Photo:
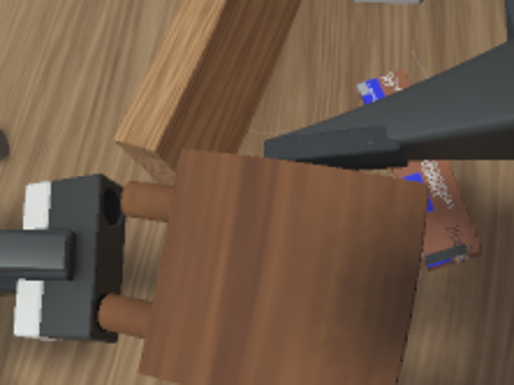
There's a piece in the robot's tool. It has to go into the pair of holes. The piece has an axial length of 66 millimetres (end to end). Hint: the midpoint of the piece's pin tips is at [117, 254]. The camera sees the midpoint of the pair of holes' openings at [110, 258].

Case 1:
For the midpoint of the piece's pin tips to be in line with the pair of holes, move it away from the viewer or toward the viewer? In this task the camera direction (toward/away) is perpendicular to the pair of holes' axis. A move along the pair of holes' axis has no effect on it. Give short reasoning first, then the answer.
Leading end at [117, 254], pair of holes at [110, 258]
Gap along the axis ≈ 5.4 mm
Pushed straight in, it lands at [97, 255]
Its miss has a component of 13.1 px toward the viewer
Scale that way ≈ 2.13 px/mm
Offset = 13.1 / 2.13 = 6.2 mm
Final answer: Away

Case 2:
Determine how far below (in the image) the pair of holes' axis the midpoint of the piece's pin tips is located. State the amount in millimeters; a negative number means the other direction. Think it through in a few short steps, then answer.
Leading end at [117, 254], pair of holes at [110, 258]
Gap along the axis ≈ 5.4 mm
Pushed straight in, it lands at [97, 255]
Its miss has a component of 4.1 px toward the top of the picture
Scale that way ≈ 4.15 px/mm
Offset = 4.1 / 4.15 = 1.0 mm
Final answer: -1.0

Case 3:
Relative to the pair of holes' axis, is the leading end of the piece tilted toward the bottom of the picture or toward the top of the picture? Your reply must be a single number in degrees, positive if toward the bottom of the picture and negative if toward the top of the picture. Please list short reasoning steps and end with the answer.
Leading end at [117, 254]
50 mm back along its center line: [334, 296]
If it were straight, that would be at [336, 245]
The difference has a component of 51.6 px toward the bottom of the picture
At about 5.08 px/mm, that's 51.6 / 5.08 = 10.2 mm
Its back end leans asin(10.2 / 50) = 12° that way, so its leading end points toward the top of the picture
Final answer: -12

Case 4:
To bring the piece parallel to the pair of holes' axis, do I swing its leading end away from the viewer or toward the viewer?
Away

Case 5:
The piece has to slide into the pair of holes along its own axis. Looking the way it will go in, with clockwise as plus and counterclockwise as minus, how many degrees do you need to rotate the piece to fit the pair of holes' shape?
+4°

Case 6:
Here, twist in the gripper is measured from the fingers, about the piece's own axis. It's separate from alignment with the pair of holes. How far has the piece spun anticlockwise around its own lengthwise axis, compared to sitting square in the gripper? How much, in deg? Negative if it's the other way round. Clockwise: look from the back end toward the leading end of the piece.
1

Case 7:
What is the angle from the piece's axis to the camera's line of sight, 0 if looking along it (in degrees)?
66
